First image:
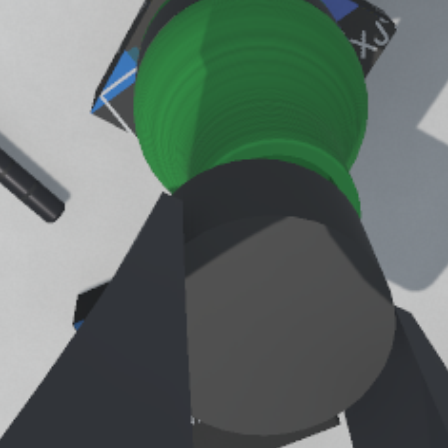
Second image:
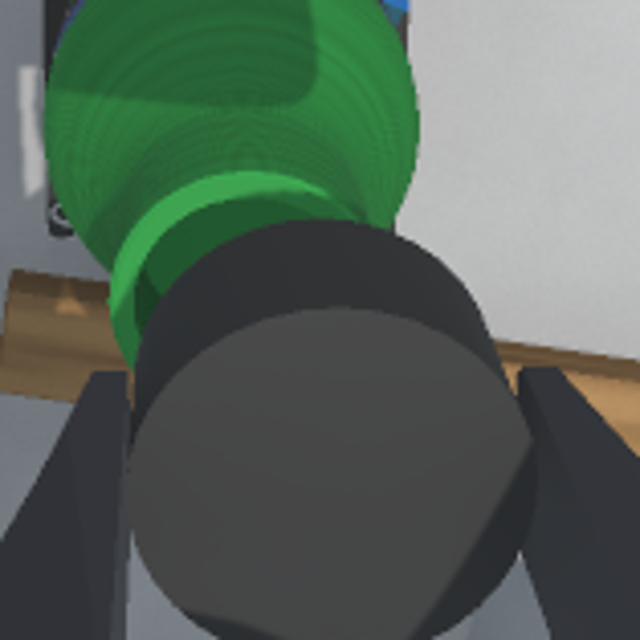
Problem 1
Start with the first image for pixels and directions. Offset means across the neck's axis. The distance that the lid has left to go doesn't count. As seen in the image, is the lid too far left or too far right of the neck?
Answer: Too far left
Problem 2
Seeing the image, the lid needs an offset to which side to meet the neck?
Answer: The right
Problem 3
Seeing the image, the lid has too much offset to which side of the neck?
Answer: The left
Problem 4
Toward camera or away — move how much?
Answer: 2.7 mm away from the camera.
